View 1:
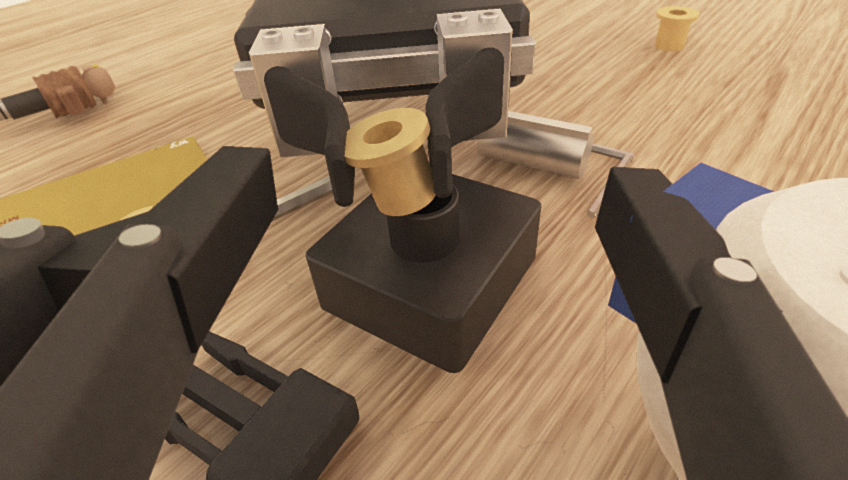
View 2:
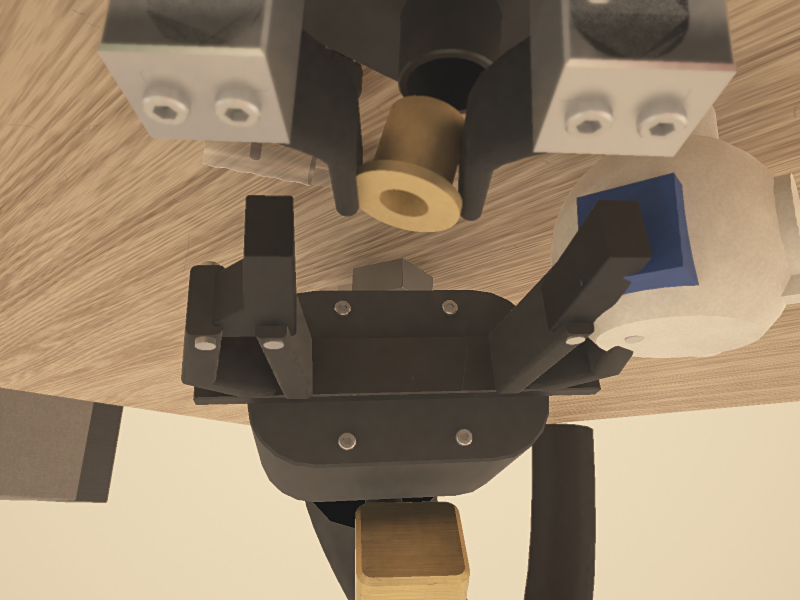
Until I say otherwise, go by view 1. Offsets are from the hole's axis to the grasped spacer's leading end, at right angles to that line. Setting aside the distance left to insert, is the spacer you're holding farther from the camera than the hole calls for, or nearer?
Nearer
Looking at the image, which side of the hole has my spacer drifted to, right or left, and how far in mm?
Left, 3 mm
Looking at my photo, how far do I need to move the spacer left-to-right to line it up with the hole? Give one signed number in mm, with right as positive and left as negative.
+3 mm
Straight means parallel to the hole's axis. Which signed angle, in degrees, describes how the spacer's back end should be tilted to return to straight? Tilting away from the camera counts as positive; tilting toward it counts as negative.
-2°
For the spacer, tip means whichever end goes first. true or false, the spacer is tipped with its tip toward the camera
true
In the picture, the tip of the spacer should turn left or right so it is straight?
left
